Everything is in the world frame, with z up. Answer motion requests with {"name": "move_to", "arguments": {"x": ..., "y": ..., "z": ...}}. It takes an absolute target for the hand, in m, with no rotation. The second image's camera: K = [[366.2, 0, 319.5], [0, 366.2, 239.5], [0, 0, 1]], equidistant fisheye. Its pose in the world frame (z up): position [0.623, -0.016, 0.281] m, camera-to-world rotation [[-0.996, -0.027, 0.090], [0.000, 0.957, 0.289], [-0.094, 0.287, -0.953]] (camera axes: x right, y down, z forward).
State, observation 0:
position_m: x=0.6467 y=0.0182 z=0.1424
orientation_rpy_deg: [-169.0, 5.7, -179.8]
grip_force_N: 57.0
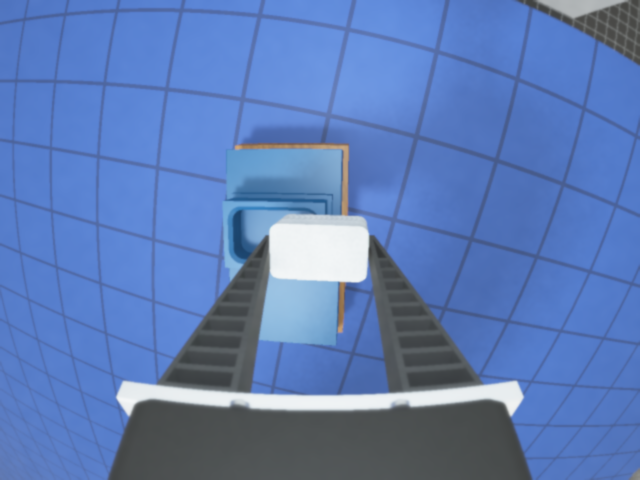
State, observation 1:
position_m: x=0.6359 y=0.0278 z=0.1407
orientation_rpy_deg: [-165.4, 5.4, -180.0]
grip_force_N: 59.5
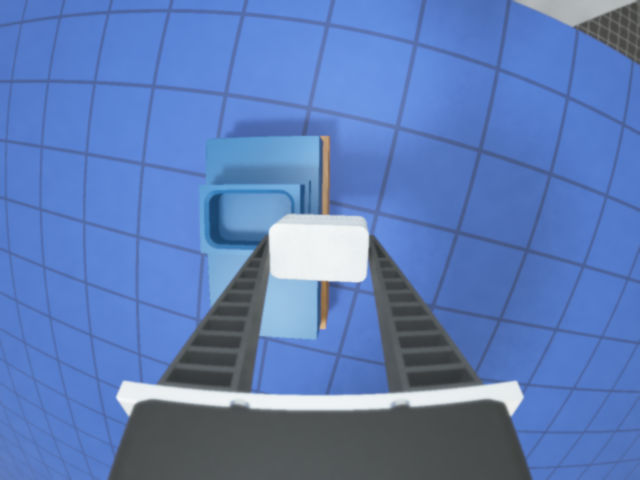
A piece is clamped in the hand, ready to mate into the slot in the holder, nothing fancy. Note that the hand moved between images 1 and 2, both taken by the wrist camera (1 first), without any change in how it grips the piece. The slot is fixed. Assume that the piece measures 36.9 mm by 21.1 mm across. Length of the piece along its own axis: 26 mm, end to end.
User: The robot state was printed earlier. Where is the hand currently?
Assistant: x=0.6359 y=0.0278 z=0.1407

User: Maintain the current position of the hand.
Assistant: {"name": "move_to", "arguments": {"x": 0.6359, "y": 0.0278, "z": 0.1407}}

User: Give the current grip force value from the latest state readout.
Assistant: 59.5 N

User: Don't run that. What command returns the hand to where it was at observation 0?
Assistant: {"name": "move_to", "arguments": {"x": 0.6467, "y": 0.0182, "z": 0.1424}}
